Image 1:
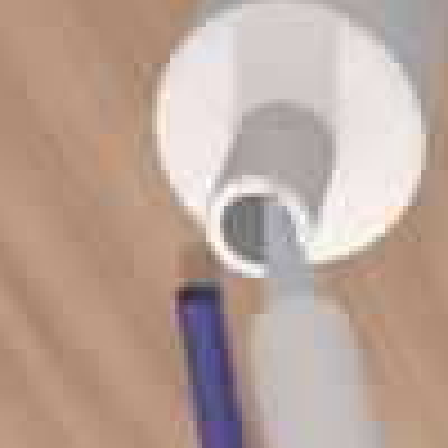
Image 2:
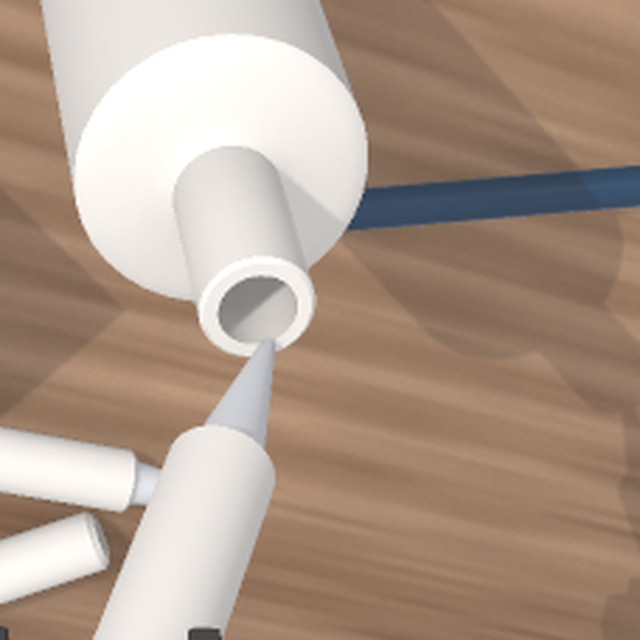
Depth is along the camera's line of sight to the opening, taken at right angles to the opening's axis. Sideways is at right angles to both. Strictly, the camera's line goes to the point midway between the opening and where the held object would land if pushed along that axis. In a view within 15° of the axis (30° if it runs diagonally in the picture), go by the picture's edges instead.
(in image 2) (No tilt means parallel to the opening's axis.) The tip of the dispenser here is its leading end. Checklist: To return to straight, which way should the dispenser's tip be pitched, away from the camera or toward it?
The tip should be pitched 6.0° toward the camera.

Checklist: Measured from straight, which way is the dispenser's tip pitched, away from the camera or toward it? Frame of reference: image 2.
The tip is pitched 6.0° away from the camera.

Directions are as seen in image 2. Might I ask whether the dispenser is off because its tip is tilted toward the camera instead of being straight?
No

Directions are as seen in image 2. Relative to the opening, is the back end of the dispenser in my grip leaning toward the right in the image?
No

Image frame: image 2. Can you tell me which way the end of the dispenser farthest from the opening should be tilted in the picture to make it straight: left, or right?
Right

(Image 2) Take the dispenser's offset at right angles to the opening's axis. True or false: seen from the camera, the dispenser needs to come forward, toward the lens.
True

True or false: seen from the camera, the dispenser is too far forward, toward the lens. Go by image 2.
False

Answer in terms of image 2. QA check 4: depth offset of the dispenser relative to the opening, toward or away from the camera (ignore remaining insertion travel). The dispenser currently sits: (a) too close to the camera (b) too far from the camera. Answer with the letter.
b
